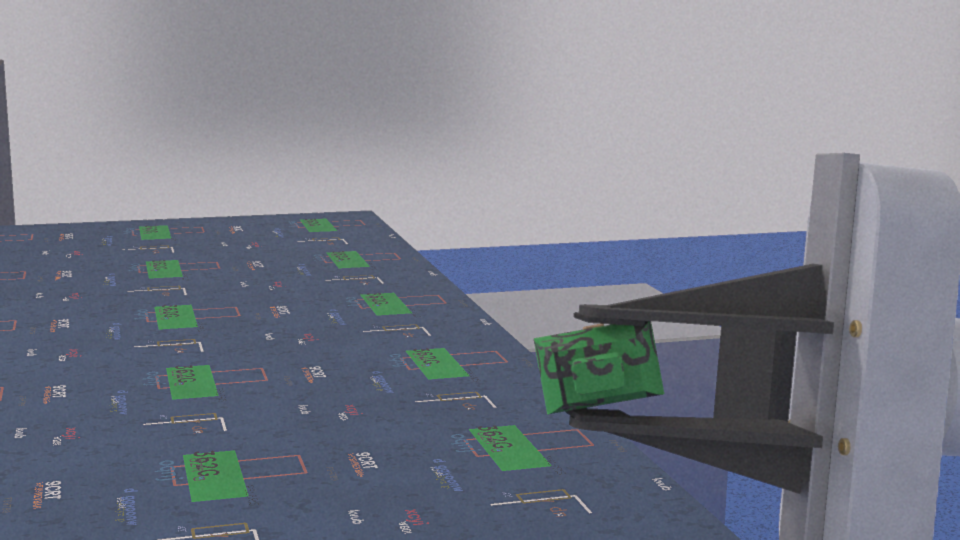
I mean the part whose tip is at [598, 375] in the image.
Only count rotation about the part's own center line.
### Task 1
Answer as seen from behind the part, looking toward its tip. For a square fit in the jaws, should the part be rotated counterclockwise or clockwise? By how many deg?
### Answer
Counterclockwise, 15°
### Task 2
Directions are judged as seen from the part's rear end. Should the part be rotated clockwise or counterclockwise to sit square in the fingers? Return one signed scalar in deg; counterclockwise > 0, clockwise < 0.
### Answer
+15
